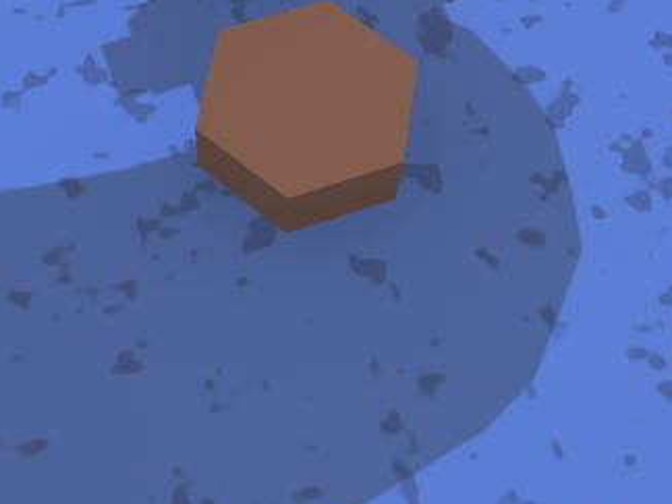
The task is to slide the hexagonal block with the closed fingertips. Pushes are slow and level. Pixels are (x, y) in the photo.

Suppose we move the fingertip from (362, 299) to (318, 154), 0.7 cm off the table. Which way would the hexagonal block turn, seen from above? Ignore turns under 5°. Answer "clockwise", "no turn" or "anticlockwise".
no turn

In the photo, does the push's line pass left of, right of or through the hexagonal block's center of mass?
Through it

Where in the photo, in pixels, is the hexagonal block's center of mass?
(306, 113)

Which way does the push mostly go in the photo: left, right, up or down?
up
